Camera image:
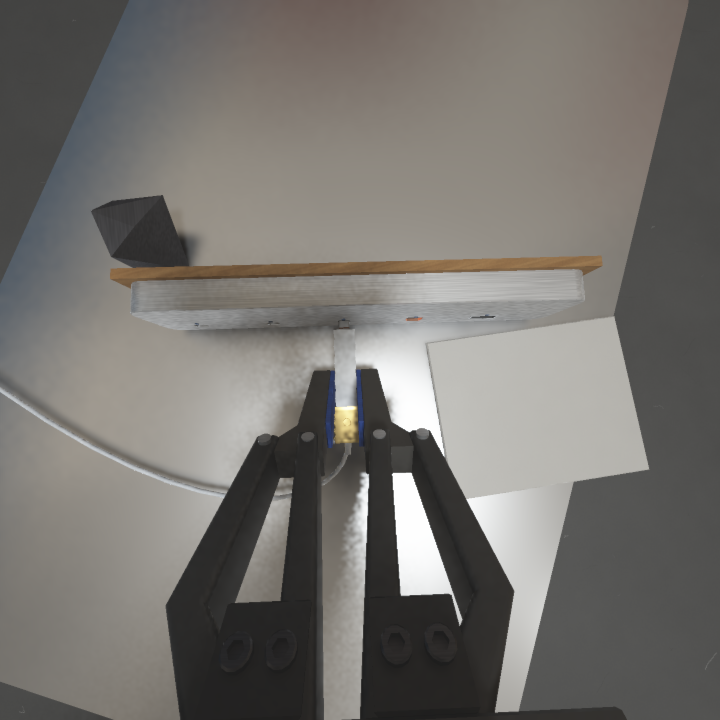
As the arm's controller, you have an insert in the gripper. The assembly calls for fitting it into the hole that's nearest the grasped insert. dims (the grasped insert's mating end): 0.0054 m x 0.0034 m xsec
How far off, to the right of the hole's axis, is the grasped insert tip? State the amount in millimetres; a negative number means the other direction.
0.0
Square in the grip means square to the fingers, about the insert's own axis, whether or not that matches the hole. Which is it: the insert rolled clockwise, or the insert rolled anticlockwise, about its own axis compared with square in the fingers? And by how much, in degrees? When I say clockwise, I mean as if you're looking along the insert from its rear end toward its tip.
Can't tell exactly from this view: somewhere between 33° clockwise and 11° anticlockwise. I'd look again from closer, or from another side.
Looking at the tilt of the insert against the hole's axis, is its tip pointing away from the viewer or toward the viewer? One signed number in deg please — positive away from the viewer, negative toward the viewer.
0
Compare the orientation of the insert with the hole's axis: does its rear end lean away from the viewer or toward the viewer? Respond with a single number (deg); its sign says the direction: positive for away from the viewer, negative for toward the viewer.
0
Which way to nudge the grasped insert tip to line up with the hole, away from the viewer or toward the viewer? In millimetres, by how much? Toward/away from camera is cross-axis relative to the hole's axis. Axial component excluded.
Can't tell exactly from this view: probably between 8.0 mm toward and 2.0 mm away. A closer look or another angle would help.
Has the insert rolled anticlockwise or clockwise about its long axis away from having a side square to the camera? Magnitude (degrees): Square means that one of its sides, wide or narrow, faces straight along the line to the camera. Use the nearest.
Can't tell exactly from this view: probably between 18° clockwise and 26° anticlockwise. I'd look again from closer, or from another side.
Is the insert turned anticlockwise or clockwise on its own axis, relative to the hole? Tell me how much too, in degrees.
Hard to tell from this view: probably between 28° clockwise and 16° anticlockwise. I'd look again from closer, or from another side.
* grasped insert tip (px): (343, 321)
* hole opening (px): (343, 321)
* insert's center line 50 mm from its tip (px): (347, 420)
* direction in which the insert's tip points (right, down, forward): [-0.04, -0.99, 0.10]
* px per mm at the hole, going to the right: 1.9
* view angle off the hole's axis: 77°
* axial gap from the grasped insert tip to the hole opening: 0.2 mm
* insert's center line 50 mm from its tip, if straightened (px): (347, 420)
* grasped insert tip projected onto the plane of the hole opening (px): (343, 321)
